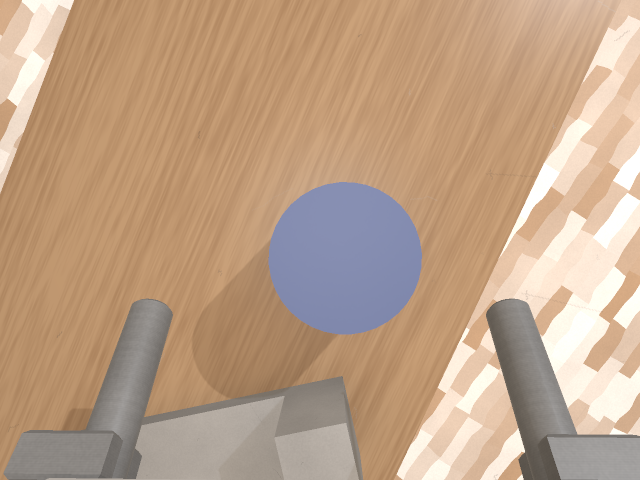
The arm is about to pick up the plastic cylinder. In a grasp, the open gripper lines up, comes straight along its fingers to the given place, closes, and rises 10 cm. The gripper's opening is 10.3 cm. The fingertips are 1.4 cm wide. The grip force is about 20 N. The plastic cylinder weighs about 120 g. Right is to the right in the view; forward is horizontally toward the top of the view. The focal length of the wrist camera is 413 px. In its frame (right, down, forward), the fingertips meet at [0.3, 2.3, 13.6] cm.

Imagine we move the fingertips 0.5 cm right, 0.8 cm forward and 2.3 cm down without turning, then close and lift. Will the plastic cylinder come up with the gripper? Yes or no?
Yes
